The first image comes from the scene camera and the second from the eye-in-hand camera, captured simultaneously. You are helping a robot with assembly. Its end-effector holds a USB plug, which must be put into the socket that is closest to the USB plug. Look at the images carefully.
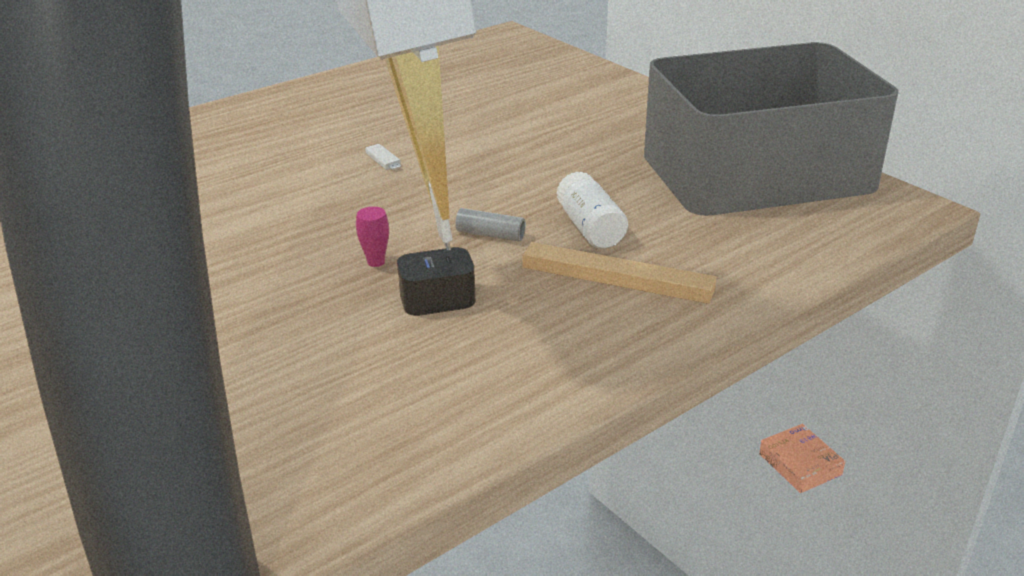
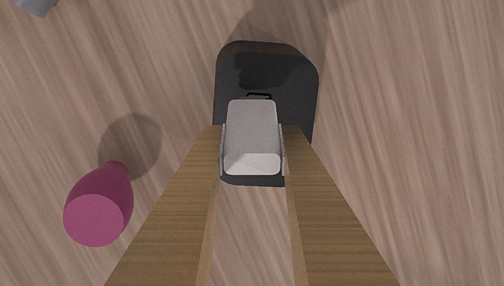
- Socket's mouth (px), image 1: (448, 259)
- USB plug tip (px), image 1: (447, 247)
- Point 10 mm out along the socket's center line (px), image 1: (447, 245)
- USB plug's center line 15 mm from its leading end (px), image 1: (443, 226)
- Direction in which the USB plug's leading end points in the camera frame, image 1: [0.14, 0.85, 0.51]
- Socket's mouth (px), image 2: (259, 97)
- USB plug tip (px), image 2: (251, 100)
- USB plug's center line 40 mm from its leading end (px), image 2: (251, 159)
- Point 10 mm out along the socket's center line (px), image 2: (262, 105)
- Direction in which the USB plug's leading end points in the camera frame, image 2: [0.00, -0.43, 0.90]
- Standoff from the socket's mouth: 7 mm
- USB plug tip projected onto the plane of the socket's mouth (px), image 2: (250, 94)
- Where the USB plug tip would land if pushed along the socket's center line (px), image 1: (448, 256)
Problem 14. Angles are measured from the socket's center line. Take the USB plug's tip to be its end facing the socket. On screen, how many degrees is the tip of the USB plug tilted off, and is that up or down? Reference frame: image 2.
6.1°, up
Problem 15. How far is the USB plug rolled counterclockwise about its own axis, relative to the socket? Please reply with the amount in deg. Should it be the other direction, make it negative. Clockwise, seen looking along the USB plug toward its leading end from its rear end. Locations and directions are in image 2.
5.2
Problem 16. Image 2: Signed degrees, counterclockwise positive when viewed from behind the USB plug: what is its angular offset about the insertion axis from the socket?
+5.2
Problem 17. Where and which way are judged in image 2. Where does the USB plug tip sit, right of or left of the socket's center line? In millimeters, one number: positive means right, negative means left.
-3
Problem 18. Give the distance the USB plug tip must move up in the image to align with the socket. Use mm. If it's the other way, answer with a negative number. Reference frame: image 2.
-1
